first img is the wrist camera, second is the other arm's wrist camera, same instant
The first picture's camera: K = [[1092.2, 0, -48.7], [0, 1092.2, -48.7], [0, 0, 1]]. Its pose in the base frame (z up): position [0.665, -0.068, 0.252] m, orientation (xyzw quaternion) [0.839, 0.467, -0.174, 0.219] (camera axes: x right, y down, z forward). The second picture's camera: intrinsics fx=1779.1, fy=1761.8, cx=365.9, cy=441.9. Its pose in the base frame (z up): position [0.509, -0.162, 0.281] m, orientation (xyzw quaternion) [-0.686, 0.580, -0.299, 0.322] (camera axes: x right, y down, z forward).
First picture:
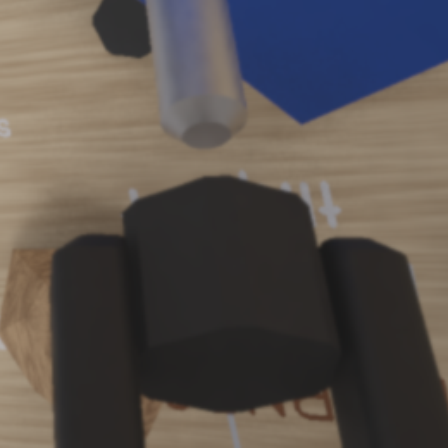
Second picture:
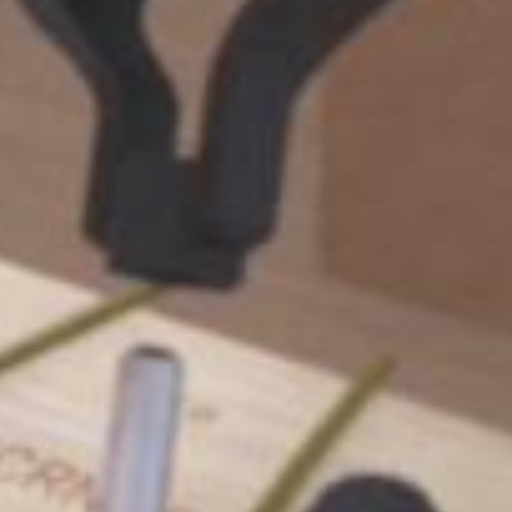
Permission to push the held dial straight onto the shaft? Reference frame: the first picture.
Not yet. Shift the held dial 0.07 cm right and 0.11 cm towards the camera. Then push it straight on.
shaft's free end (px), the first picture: (206, 135)
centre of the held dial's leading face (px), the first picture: (212, 225)
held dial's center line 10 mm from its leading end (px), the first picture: (228, 331)
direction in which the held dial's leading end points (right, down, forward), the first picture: [0.03, -0.73, 0.68]
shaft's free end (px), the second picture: (153, 347)
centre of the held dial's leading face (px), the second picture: (173, 278)
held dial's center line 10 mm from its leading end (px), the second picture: (184, 200)
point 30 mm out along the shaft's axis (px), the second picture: (186, 110)
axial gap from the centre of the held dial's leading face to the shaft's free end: 0.88 cm
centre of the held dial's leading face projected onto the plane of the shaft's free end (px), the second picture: (163, 348)
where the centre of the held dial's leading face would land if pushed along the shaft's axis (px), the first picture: (200, 142)
